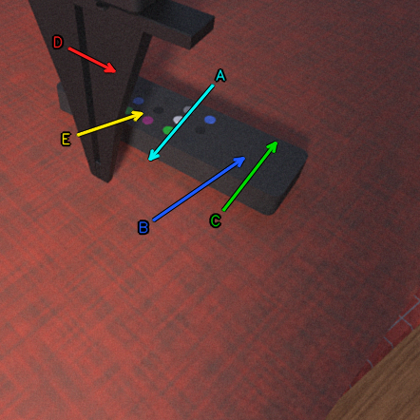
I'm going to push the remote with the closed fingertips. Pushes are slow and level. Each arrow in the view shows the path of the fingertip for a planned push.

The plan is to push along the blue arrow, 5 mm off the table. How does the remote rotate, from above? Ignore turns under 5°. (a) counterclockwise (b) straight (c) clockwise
a
